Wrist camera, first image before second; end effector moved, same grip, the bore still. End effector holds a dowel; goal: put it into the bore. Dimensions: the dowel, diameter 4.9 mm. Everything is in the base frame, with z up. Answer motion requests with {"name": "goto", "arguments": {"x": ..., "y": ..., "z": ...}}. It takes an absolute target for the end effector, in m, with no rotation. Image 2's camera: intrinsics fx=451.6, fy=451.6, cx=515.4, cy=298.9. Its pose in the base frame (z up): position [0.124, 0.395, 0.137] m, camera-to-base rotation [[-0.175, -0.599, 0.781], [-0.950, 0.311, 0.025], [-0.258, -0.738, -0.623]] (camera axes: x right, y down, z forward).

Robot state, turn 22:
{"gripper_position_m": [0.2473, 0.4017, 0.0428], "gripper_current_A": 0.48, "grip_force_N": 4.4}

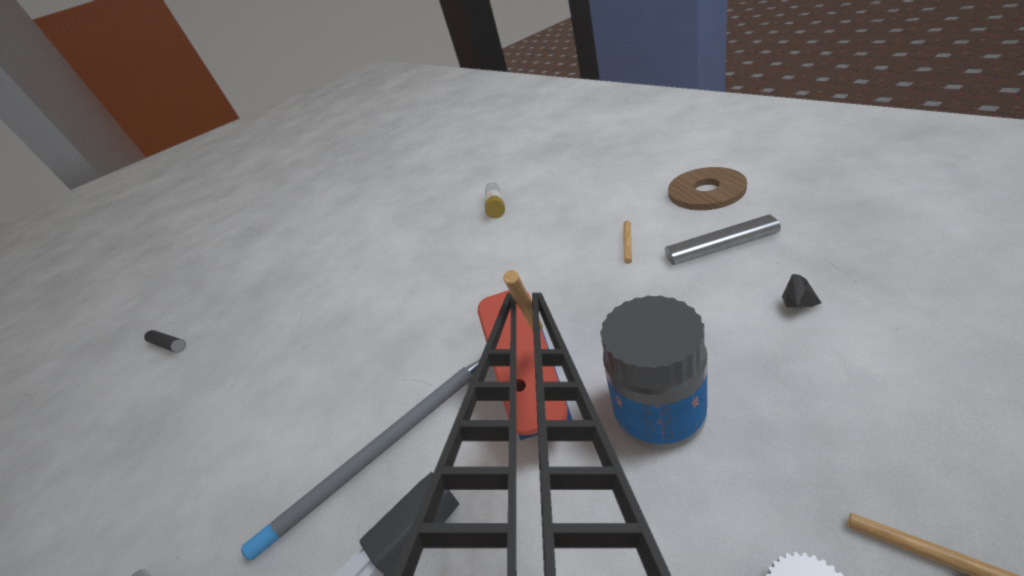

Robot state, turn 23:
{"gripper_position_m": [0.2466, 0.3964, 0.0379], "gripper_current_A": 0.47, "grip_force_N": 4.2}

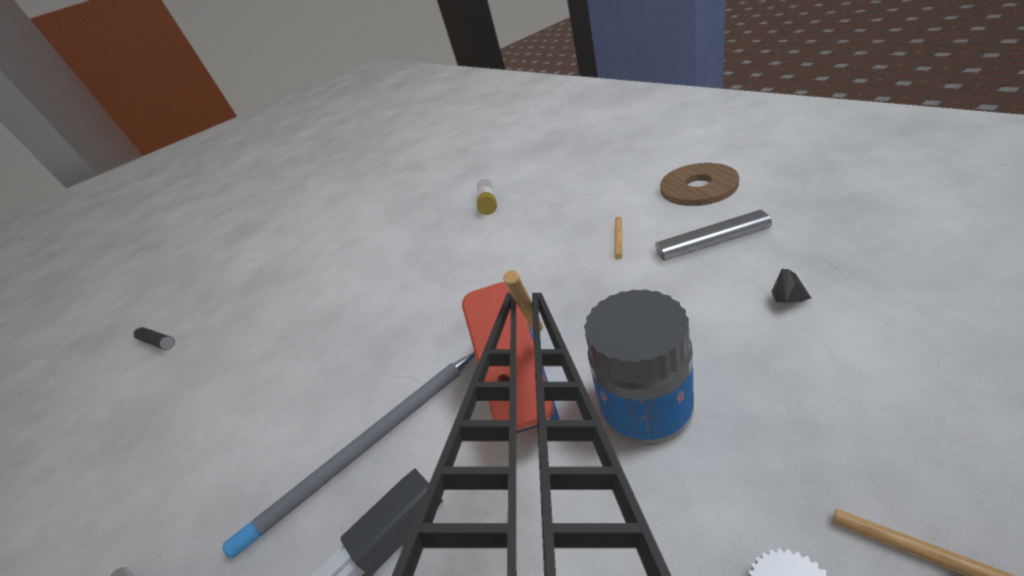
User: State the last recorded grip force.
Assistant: 4.2 N

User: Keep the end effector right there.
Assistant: {"name": "goto", "arguments": {"x": 0.2466, "y": 0.3964, "z": 0.0379}}

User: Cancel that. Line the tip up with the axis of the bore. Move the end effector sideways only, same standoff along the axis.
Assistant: {"name": "goto", "arguments": {"x": 0.2348, "y": 0.4160, "z": 0.0300}}

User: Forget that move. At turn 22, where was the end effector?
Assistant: [0.2473, 0.4017, 0.0428]

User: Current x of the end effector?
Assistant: 0.2466
